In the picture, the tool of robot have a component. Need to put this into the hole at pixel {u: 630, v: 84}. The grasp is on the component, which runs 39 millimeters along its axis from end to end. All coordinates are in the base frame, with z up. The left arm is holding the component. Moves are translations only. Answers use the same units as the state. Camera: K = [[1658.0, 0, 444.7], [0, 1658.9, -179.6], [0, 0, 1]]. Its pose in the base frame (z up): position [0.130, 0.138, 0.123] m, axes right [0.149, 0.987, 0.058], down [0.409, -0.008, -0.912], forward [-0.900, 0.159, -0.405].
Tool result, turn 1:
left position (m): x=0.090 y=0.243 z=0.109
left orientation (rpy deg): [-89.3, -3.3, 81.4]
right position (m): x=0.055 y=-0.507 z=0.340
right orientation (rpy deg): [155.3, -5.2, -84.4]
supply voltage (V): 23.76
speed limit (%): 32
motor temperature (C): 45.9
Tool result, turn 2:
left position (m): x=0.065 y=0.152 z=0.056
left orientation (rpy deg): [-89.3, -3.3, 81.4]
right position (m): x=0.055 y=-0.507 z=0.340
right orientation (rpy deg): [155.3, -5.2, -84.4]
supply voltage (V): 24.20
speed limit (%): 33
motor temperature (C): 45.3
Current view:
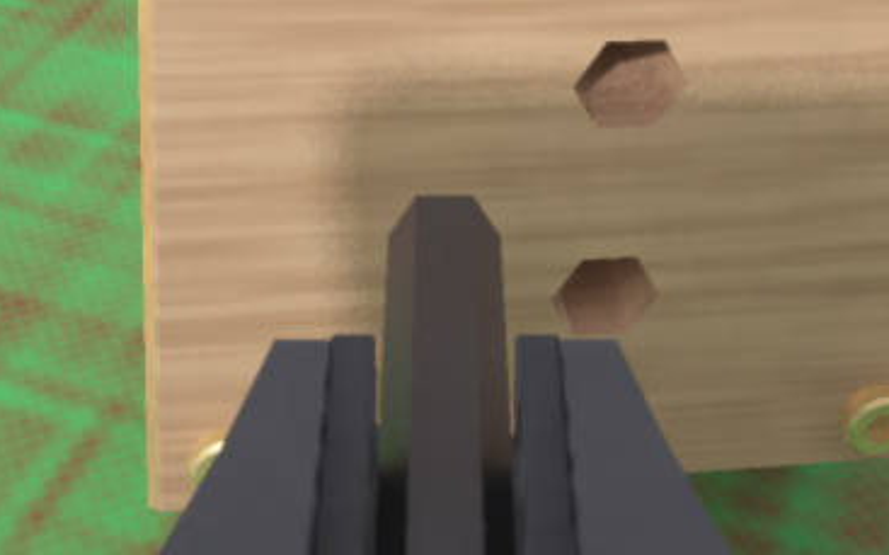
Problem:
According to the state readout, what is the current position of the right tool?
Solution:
x=0.055 y=-0.507 z=0.340
